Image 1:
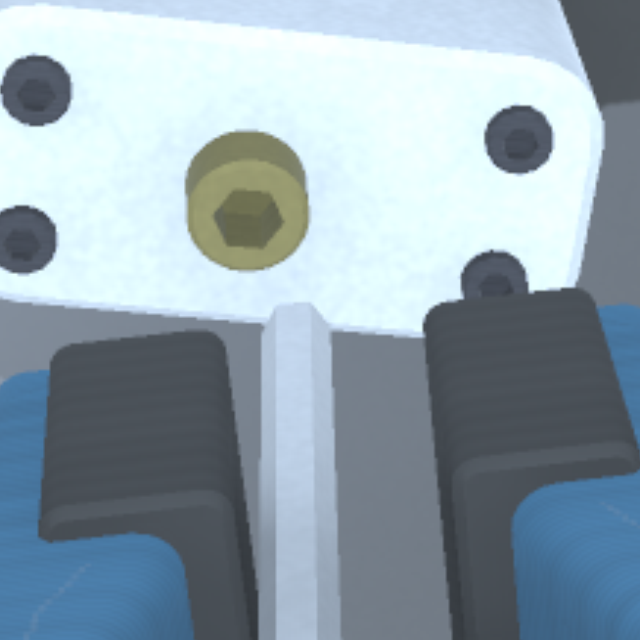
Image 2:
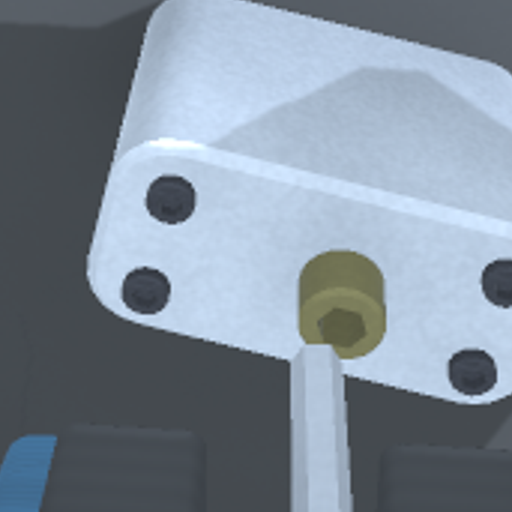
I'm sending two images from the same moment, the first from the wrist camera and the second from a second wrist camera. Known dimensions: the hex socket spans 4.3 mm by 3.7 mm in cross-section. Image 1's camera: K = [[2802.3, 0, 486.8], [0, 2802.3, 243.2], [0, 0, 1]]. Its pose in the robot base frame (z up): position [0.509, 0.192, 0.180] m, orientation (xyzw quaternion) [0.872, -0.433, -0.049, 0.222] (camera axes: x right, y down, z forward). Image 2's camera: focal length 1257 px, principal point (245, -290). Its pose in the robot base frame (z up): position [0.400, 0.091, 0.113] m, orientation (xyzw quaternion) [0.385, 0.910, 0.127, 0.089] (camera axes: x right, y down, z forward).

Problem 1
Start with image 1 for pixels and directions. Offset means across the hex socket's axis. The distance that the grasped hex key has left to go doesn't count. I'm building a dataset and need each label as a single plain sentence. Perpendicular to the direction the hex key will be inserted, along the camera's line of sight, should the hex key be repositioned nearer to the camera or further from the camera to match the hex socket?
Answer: It should be repositioned nearer to the camera.
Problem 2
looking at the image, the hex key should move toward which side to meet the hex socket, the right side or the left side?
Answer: the left side
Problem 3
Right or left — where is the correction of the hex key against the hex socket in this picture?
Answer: Left
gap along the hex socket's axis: 7 mm
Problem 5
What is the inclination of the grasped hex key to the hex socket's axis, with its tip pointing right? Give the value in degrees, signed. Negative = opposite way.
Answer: 2.3
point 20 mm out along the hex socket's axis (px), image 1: (259, 379)
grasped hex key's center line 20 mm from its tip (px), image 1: (298, 512)
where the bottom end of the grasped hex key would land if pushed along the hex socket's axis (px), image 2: (317, 289)
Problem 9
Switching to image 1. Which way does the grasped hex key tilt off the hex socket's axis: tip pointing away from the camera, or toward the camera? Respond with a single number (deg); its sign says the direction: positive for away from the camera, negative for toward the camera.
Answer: -0.8
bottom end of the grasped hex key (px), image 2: (316, 360)
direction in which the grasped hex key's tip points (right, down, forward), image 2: [0.02, -0.29, 0.96]
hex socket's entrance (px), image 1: (248, 219)
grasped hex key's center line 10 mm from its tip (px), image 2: (320, 476)
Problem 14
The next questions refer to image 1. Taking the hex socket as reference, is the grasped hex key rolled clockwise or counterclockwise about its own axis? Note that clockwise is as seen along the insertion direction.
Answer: counterclockwise
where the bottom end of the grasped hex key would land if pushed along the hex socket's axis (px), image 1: (290, 271)
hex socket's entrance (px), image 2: (341, 328)
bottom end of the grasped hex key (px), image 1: (296, 327)
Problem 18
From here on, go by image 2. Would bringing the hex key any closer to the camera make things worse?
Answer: Yes
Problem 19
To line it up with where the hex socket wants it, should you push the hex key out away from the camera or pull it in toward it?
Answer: Push out
